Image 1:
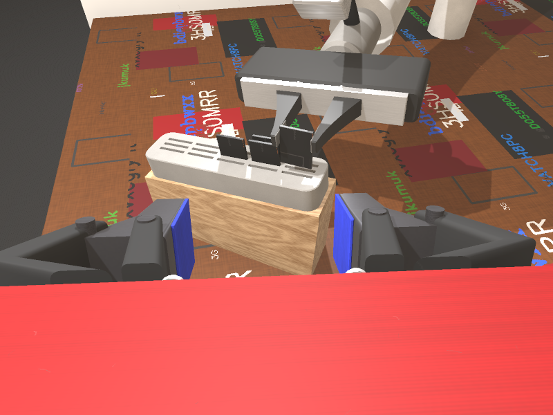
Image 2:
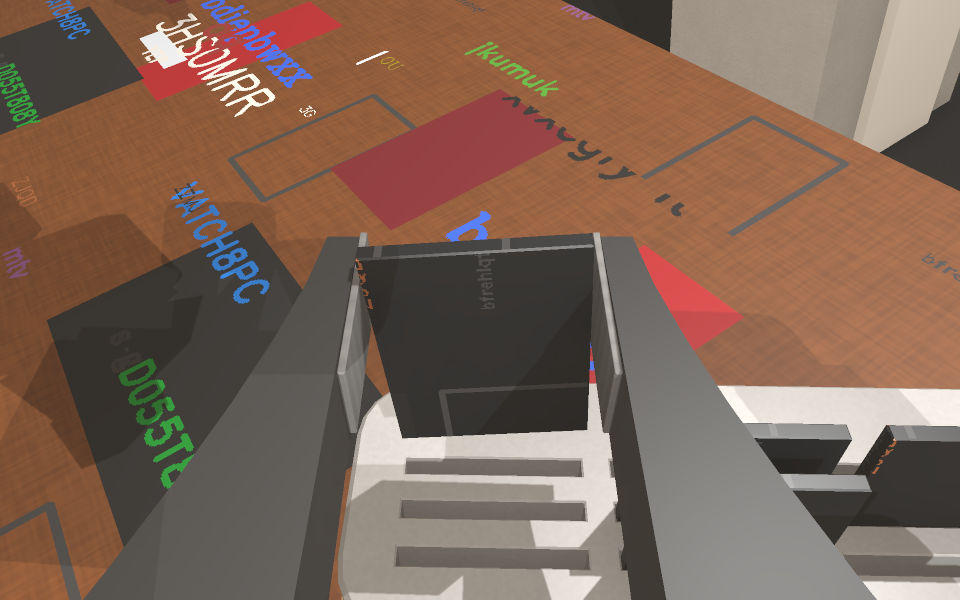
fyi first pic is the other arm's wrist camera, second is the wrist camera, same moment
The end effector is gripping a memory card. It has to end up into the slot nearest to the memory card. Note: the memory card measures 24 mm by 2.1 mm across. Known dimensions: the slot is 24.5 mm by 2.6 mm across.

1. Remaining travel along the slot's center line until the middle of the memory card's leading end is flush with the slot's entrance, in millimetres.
9.1 mm
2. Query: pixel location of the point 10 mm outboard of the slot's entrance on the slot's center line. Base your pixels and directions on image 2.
(494,424)
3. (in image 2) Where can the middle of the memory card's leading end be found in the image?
(494,428)
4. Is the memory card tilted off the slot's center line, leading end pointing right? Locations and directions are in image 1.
No
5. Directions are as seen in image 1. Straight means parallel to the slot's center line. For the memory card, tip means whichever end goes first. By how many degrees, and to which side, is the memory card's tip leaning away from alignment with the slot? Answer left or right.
4 degrees, left
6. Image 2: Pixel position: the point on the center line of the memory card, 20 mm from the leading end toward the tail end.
(482,325)
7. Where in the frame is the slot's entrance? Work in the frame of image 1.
(296,174)
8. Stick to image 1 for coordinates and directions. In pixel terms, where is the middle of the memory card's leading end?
(296,164)
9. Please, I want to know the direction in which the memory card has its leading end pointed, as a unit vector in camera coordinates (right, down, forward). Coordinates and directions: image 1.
[0.03, 0.68, 0.73]
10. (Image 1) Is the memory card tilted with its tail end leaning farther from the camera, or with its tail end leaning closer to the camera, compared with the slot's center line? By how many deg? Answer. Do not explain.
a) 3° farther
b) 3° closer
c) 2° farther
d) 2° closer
d
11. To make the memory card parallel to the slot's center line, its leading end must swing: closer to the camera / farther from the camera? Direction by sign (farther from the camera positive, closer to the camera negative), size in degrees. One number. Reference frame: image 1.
-2
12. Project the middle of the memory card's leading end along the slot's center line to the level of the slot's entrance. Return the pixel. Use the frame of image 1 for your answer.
(296,174)
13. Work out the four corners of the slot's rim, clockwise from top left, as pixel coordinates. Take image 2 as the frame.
(406,456), (580,459), (582,475), (404,472)
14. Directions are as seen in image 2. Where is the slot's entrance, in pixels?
(493,466)
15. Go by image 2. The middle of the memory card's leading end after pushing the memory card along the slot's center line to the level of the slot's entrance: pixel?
(493,466)
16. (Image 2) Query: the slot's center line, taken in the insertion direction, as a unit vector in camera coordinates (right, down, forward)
[0.00, 0.70, 0.71]
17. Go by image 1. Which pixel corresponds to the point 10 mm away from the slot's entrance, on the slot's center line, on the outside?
(296,164)
